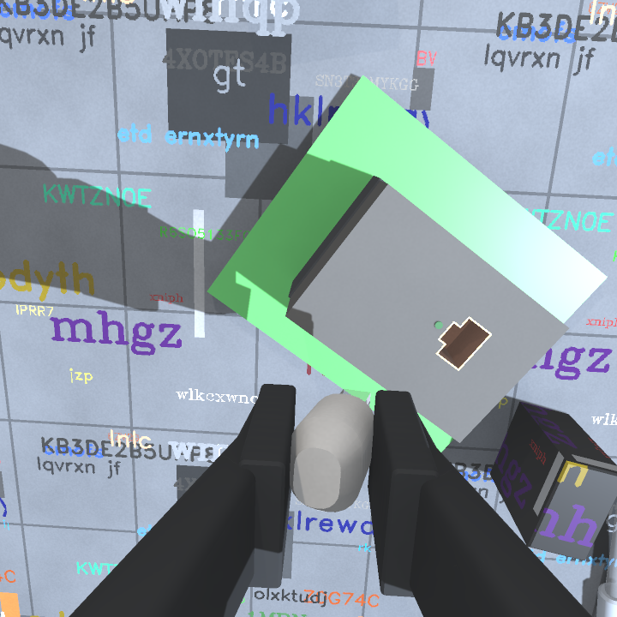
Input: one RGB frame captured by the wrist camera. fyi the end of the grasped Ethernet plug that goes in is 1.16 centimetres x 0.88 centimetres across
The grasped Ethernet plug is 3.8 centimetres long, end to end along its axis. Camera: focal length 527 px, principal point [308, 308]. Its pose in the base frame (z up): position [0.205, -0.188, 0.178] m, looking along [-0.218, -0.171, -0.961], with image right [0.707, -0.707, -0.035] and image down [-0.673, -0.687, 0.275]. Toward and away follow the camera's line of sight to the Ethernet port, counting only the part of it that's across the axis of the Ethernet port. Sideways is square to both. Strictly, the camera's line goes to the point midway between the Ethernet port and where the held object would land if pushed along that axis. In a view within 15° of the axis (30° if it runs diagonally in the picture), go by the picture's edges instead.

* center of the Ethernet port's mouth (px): [463, 344]
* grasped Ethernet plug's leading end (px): [355, 413]
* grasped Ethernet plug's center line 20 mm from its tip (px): [338, 442]
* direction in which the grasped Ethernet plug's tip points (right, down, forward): [0.26, -0.10, 0.96]
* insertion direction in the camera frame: [0.03, -0.27, 0.96]
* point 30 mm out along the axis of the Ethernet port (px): [500, 393]

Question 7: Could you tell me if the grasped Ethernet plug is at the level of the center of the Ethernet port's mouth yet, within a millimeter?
no
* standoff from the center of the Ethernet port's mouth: 14.7 mm
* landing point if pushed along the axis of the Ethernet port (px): [352, 388]

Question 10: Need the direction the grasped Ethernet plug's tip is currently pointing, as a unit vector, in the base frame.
[0.05, -0.28, -0.96]

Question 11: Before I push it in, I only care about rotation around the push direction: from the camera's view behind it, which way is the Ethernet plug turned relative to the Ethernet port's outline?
Counterclockwise

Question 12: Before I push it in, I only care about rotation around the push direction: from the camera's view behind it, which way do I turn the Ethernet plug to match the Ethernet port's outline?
Clockwise

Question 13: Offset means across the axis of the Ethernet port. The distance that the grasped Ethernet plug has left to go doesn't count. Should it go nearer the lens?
Yes

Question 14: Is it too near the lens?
No

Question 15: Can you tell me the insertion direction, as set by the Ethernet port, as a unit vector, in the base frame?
[0.00, 0.00, -1.00]

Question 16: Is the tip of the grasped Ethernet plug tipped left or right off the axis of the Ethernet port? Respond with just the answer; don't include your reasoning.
right

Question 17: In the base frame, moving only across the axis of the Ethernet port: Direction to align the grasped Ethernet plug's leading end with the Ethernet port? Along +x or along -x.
+x

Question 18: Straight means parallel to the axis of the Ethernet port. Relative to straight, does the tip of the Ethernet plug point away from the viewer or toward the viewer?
away

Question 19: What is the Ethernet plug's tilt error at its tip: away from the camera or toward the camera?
The tip is off by 13.9° away from the camera.
